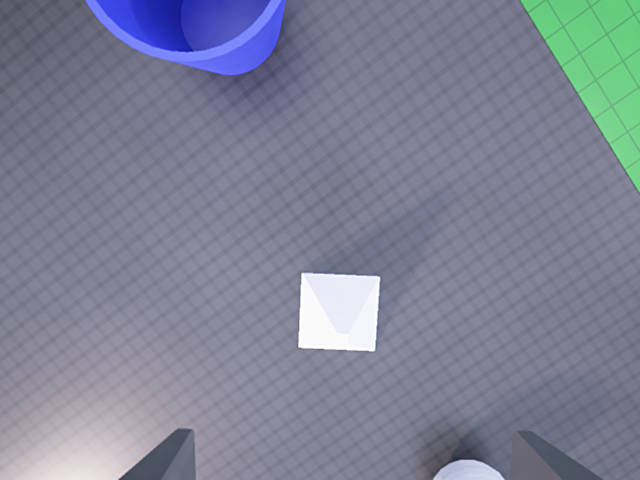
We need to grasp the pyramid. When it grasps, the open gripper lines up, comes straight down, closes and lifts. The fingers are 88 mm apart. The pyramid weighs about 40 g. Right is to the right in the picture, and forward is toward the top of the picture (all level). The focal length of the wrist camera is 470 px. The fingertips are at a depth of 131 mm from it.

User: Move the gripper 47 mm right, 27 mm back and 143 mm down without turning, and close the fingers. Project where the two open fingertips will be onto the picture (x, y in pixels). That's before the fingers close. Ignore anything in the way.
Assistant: (340, 350) and (490, 351)

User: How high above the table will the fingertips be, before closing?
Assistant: 29 mm

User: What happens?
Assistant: A finger hits the pyramid on the way in.

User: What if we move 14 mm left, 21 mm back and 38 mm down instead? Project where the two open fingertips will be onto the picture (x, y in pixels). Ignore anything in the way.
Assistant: (187, 444) and (427, 445)

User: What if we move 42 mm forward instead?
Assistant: (188, 308) and (520, 311)
